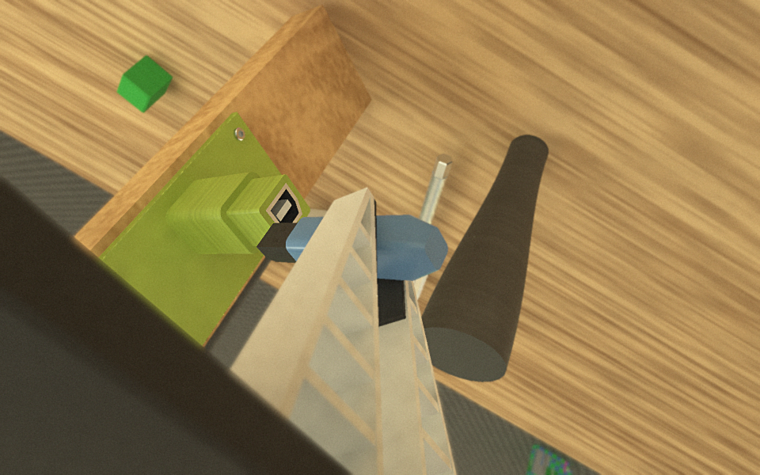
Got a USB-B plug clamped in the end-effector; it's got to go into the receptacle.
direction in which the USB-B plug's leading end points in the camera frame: [-0.78, -0.01, 0.63]
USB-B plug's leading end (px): [272, 244]
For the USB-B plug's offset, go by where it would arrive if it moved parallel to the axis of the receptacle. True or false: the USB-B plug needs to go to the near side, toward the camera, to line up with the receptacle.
False
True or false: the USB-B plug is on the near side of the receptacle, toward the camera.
True
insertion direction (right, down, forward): [-0.81, 0.02, 0.58]
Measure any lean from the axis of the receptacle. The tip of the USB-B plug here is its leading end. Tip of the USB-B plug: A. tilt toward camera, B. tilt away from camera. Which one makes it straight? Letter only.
A
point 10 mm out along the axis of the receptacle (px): [313, 208]
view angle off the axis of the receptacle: 45 degrees
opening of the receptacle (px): [286, 210]
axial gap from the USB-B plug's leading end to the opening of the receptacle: 3.6 mm
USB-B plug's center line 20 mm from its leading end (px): [329, 245]
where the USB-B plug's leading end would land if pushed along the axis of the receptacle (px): [262, 244]
